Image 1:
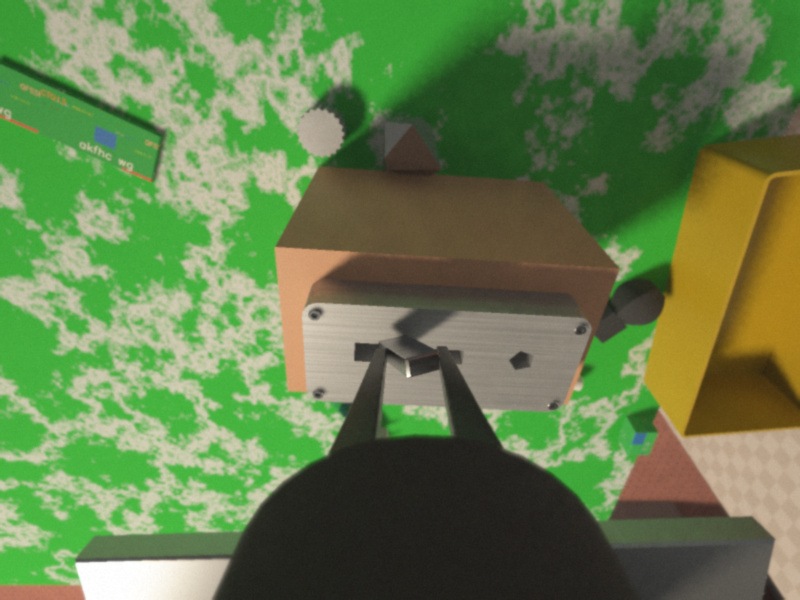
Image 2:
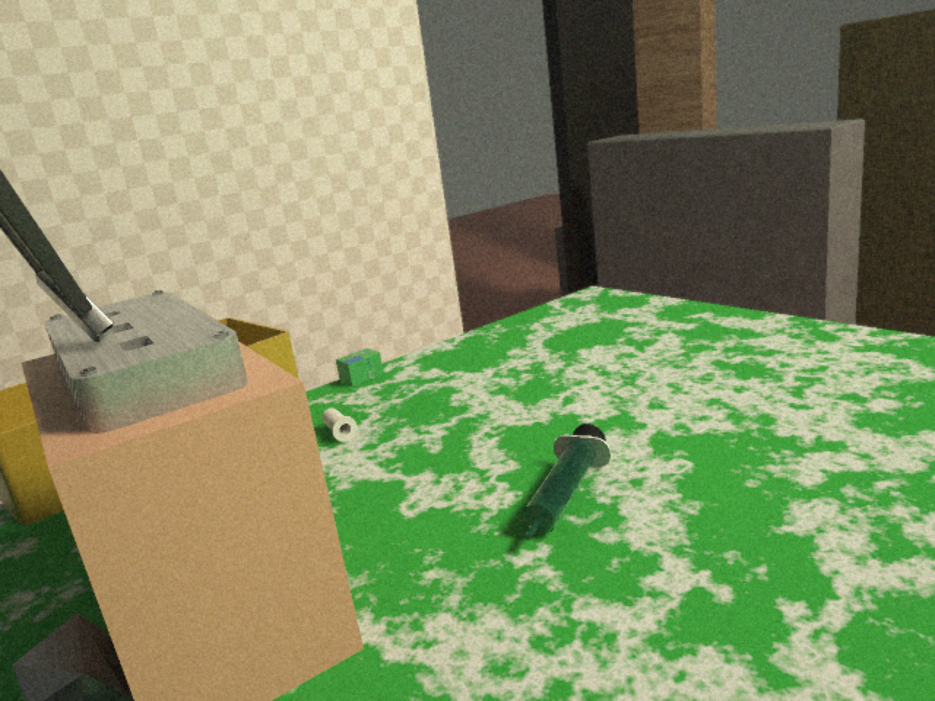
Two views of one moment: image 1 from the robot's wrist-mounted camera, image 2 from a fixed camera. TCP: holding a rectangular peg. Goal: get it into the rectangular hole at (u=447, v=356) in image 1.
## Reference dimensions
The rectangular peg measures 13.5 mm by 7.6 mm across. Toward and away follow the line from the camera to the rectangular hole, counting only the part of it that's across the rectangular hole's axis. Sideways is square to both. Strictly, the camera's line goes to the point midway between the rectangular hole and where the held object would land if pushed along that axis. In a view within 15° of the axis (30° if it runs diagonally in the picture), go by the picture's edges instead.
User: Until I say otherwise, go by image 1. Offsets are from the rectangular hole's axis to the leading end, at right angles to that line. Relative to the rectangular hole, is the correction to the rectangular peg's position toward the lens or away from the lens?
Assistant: Away from the lens

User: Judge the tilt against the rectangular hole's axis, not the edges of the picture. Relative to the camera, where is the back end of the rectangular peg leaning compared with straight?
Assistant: Toward the camera

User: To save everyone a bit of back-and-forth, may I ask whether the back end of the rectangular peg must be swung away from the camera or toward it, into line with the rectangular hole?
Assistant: Away

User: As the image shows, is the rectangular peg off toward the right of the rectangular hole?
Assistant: No

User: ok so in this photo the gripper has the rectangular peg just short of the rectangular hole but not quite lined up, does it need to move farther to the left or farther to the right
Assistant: farther to the right

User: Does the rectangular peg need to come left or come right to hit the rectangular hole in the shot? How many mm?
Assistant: Right, 23 mm

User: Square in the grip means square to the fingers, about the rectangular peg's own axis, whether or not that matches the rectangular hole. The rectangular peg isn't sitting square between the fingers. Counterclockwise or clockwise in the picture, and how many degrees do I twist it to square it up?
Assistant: Clockwise, 5°

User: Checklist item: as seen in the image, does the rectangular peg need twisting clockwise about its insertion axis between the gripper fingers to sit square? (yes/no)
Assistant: Yes

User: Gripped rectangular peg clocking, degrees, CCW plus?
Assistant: +5°

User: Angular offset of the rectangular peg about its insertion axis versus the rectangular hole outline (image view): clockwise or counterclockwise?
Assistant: counterclockwise

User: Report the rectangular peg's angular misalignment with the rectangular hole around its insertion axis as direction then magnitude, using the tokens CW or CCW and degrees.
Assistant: CCW 7

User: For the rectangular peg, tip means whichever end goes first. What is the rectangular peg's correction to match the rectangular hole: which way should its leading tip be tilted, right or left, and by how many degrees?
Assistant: Right, 23 degrees

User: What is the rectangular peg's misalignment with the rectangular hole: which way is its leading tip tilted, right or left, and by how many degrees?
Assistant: Left, 23 degrees

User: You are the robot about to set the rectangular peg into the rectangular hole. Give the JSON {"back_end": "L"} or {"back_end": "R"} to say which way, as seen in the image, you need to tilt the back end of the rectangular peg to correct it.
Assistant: {"back_end": "L"}
